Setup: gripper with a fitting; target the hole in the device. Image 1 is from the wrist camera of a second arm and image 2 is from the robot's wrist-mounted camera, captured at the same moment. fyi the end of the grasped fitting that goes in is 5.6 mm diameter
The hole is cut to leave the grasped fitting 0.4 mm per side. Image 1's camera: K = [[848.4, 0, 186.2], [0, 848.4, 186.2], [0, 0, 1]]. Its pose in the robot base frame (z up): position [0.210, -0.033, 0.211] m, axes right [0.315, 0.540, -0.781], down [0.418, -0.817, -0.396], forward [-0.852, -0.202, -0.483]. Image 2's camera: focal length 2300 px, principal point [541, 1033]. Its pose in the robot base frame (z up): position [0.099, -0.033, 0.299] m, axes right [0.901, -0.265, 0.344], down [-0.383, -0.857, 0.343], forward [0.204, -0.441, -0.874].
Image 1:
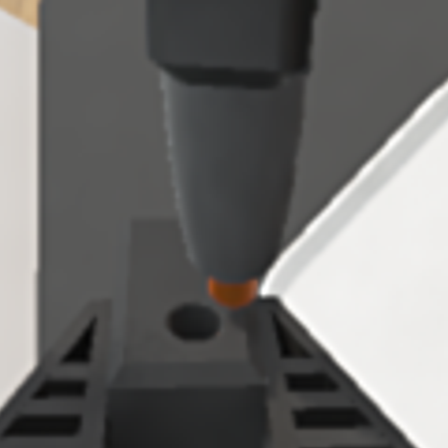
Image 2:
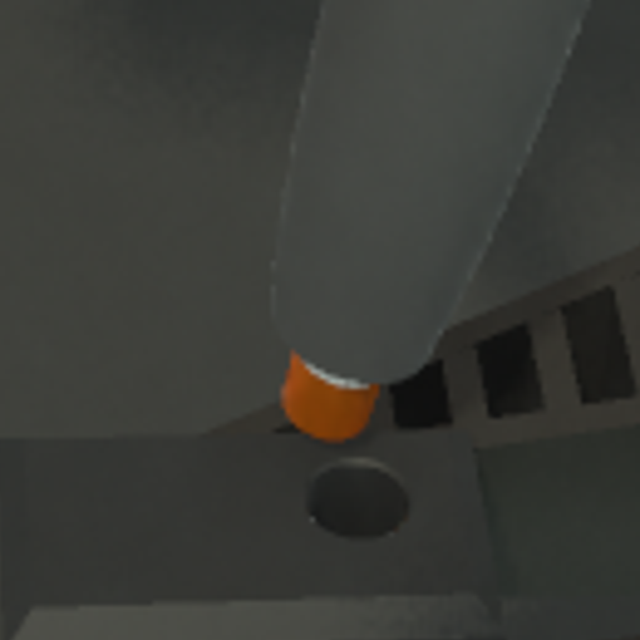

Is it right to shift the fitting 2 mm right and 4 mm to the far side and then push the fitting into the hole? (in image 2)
Not yet. That move goes the wrong way. Swing the fitting's back end 10.8 degrees left, pivoting on its tip. Move the fitting 2 mm right and 4 mm to the near side. Then slide it straight in.
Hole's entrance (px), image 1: [195, 321]
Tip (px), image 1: [233, 289]
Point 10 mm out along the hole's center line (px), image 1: [194, 255]
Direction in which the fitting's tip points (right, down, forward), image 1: [0.03, 0.71, 0.71]
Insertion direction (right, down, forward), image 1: [0.01, 0.83, 0.56]
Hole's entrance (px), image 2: [357, 498]
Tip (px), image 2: [324, 408]
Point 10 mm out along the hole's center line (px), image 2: [366, 380]
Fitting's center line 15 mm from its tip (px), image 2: [383, 223]
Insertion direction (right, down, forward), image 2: [-0.12, 0.51, 0.85]
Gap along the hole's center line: 3 mm
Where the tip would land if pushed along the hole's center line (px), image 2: [322, 446]
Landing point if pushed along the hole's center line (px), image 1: [232, 309]
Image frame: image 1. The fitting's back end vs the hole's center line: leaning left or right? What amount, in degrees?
0.8 degrees left
